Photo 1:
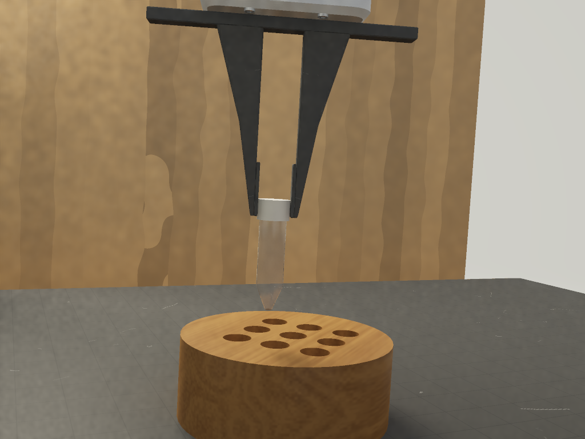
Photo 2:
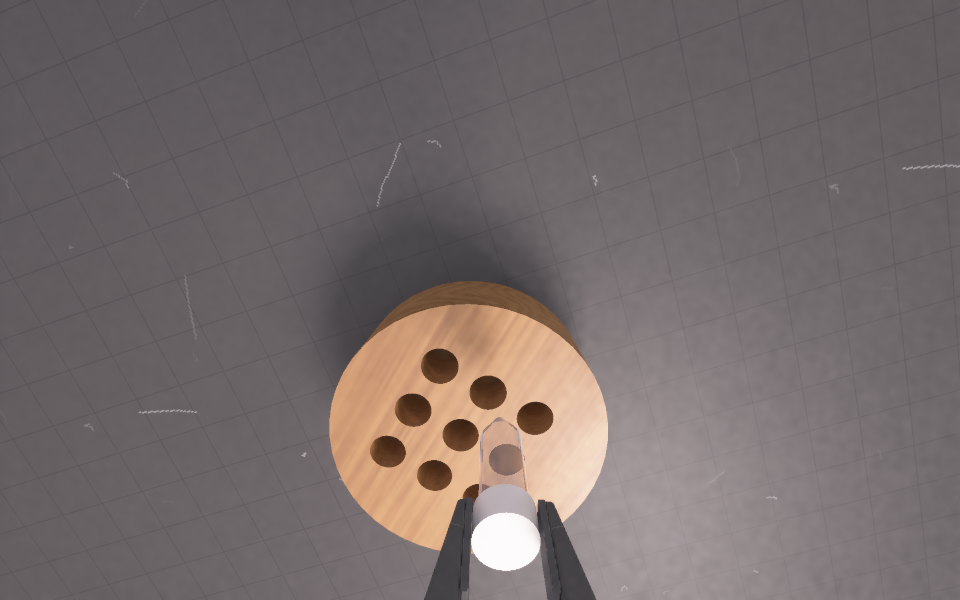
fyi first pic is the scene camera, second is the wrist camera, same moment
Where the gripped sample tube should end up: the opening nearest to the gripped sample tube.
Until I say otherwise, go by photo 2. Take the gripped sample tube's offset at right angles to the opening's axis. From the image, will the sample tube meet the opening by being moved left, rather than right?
Yes

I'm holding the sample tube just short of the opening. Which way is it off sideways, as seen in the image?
Right.

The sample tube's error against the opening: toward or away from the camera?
Away

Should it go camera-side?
Yes.

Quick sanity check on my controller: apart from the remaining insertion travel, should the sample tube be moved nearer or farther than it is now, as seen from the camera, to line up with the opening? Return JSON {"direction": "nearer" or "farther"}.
{"direction": "nearer"}
